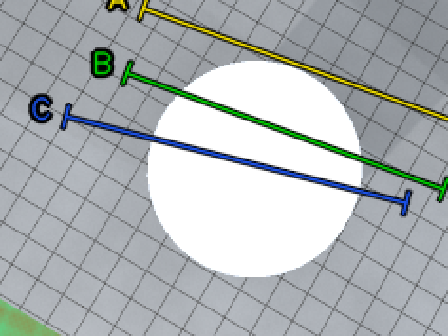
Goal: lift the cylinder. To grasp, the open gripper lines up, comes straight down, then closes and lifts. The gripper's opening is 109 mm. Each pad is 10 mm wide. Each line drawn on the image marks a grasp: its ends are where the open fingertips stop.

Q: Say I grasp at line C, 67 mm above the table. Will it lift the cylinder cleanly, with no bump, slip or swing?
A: Yes
